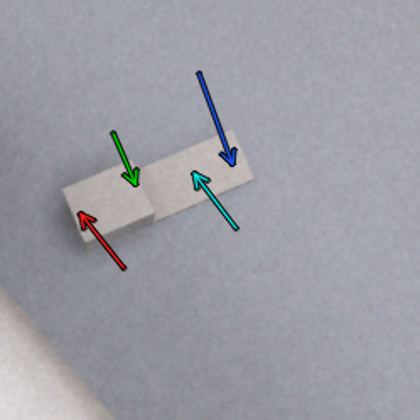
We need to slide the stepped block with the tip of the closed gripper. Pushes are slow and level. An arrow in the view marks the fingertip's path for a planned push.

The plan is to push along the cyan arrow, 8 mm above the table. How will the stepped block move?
It slides, and turns counterclockwise by about 20° (seen from above).
